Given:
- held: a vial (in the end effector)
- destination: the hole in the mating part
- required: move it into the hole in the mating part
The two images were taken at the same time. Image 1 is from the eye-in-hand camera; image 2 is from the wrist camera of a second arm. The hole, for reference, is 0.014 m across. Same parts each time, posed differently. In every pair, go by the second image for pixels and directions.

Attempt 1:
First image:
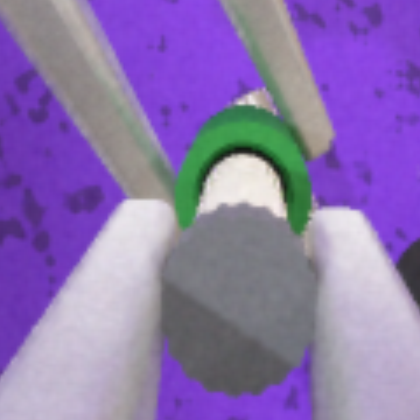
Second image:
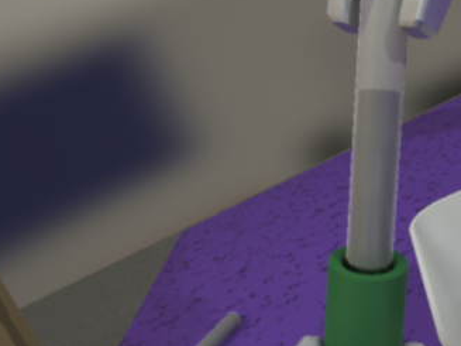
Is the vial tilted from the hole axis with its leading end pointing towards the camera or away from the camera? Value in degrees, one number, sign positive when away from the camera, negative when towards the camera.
0.0
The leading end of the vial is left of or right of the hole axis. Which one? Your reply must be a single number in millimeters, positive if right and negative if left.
0
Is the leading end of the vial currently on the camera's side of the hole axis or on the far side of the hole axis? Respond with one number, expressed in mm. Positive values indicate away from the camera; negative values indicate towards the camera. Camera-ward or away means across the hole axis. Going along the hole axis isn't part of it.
0
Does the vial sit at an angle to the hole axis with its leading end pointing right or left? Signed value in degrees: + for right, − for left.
0.1
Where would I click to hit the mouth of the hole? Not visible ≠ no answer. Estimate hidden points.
[368, 261]

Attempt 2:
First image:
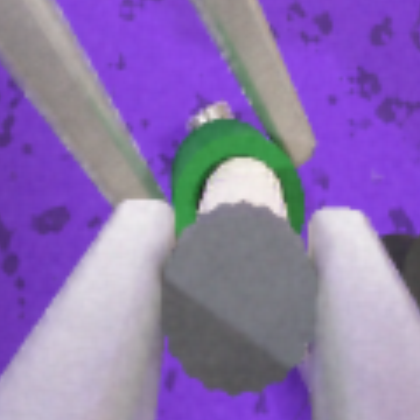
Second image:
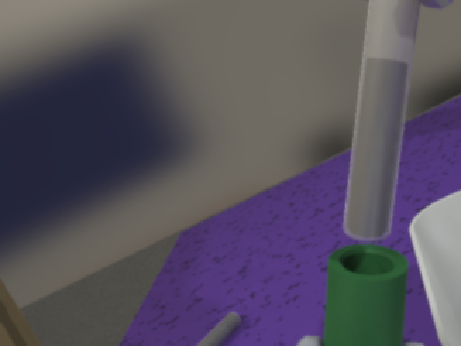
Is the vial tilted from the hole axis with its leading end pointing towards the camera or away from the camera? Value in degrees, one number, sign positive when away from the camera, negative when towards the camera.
2.1
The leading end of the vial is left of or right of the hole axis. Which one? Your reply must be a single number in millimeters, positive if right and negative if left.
-1
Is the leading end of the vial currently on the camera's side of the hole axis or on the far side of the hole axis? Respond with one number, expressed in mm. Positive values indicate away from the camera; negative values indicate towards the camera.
-2
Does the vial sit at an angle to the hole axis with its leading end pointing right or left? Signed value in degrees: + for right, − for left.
-3.3
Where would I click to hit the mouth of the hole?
[368, 261]

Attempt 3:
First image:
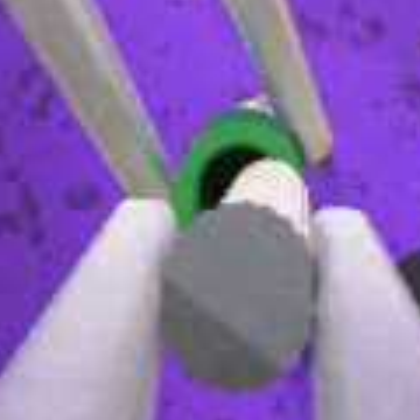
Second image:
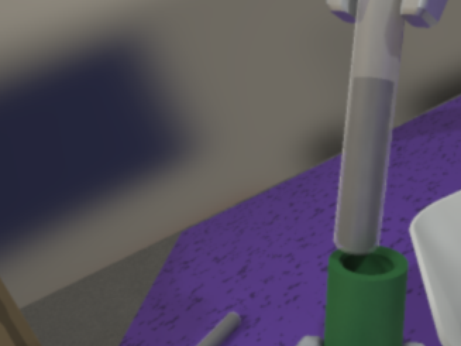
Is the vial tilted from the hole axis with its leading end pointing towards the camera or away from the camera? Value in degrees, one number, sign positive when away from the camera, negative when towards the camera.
1.6
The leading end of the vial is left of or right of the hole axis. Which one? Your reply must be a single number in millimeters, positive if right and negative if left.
-4
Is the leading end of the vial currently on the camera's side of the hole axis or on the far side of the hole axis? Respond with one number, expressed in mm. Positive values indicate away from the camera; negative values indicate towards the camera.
3
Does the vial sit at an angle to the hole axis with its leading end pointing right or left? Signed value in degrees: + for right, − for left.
-2.6
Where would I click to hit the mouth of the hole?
[368, 261]

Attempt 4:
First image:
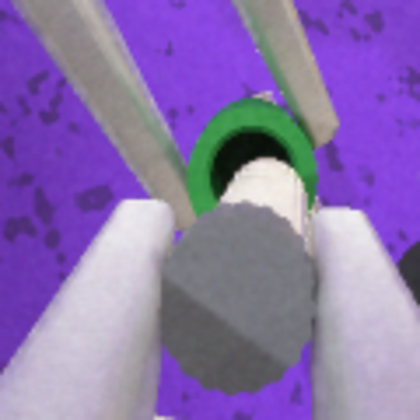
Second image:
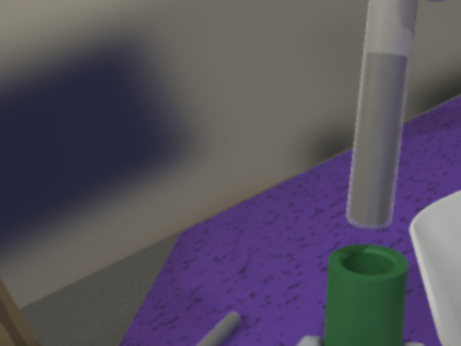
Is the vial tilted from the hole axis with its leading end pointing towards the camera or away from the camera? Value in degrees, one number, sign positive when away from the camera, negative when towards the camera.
0.9
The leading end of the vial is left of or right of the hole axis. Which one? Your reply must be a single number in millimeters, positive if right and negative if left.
-1
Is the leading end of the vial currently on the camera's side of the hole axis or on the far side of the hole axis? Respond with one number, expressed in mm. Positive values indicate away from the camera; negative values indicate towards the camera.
3
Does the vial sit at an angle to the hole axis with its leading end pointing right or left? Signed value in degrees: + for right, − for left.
-2.7
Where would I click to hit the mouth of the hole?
[368, 261]

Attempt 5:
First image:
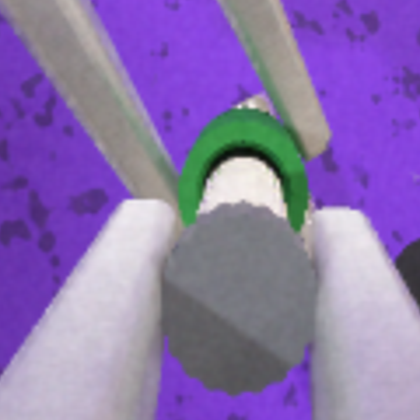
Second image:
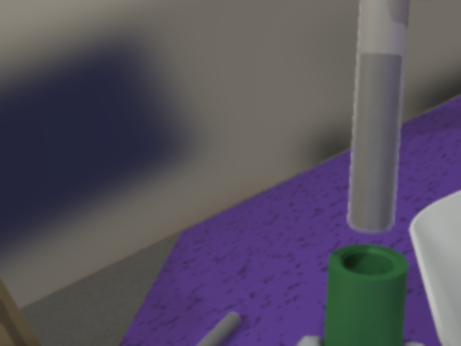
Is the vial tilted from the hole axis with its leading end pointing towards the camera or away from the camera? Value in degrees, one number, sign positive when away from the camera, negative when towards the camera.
0.0
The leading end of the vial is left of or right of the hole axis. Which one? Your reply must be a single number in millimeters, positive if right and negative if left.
0
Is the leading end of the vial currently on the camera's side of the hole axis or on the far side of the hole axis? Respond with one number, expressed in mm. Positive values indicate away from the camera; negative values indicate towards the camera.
0
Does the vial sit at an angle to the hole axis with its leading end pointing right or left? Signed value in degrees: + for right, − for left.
0.0
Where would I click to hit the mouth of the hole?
[368, 261]
